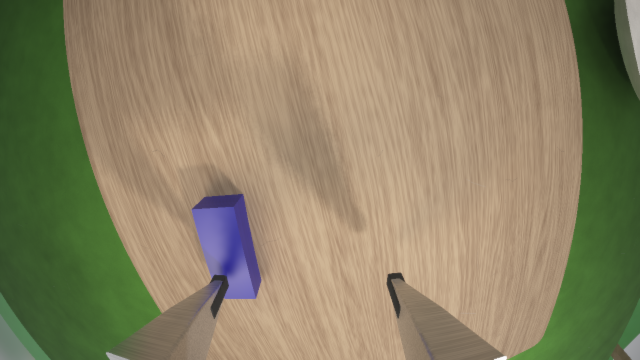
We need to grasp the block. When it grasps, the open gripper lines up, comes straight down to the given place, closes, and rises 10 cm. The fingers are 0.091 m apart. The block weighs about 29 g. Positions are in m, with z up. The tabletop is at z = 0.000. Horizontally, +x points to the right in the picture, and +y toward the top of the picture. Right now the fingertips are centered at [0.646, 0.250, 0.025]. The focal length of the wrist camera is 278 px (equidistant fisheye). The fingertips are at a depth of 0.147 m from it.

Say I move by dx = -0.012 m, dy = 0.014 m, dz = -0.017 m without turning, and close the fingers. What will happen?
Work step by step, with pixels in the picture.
Open fingertips: [214, 245] and [364, 244]
Their height above the table: 0.008 m
Way in: a finger hits the block at [209, 260].
Answer: A finger hits the block on the way in.

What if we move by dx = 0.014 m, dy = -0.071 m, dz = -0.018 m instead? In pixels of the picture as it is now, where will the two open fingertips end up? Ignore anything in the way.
[268, 338] and [387, 335]
